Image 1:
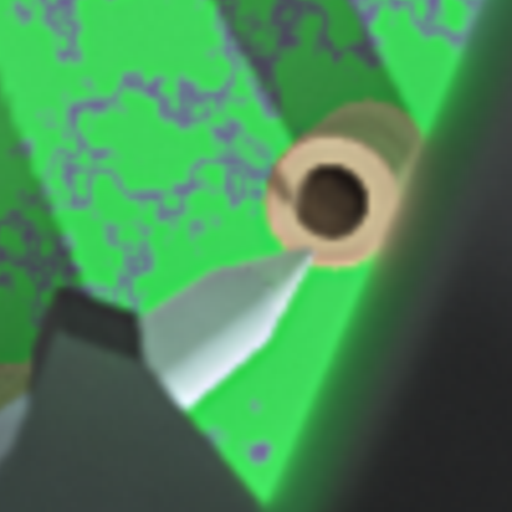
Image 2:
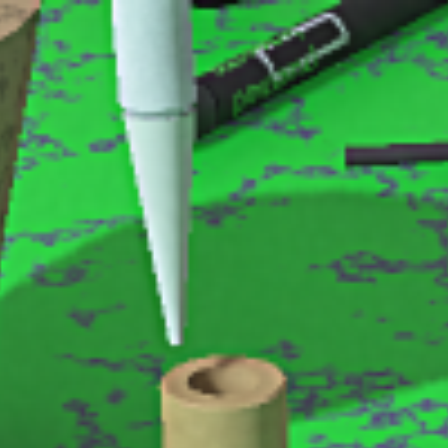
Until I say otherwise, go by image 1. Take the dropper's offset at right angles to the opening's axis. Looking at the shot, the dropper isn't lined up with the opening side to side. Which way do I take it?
Right
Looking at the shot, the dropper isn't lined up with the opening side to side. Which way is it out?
Left
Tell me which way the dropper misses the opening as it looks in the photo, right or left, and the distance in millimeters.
Left, 2 millimeters
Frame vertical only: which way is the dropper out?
Toward the bottom
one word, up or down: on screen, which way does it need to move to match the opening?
up
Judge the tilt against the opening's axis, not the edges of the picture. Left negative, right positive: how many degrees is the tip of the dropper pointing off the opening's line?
5°
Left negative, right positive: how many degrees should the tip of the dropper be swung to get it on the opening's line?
-5°
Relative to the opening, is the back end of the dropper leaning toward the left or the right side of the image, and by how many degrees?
Toward the left side, 5 degrees
